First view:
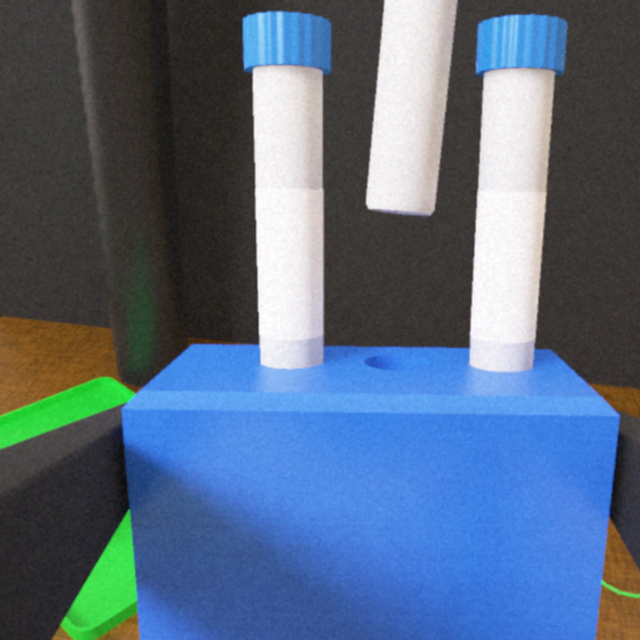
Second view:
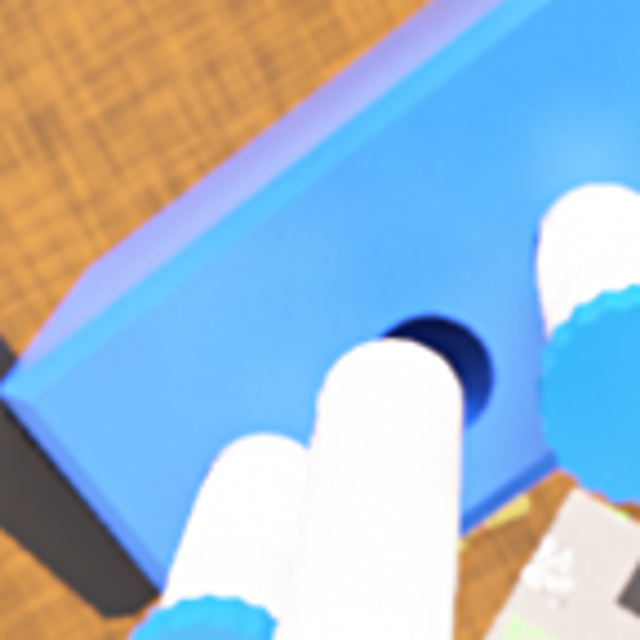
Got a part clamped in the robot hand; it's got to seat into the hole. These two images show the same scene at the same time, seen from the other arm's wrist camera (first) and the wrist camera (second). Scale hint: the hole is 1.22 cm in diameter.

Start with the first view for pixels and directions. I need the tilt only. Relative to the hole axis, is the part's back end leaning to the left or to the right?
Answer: Right
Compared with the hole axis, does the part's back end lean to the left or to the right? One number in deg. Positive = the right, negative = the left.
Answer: 5
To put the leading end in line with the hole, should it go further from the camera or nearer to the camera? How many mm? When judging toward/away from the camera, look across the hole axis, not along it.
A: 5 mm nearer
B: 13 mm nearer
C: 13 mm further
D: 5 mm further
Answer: D
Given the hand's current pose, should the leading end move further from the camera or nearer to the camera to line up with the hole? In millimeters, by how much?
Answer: Further, 5 mm
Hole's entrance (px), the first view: (396, 362)
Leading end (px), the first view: (399, 212)
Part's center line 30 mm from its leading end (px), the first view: (418, 25)
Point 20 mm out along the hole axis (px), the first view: (399, 254)
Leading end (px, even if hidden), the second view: (391, 405)
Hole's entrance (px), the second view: (430, 377)
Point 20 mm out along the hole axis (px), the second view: (427, 431)
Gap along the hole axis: 28 mm
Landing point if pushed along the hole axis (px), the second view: (400, 334)
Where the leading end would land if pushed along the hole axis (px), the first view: (396, 368)
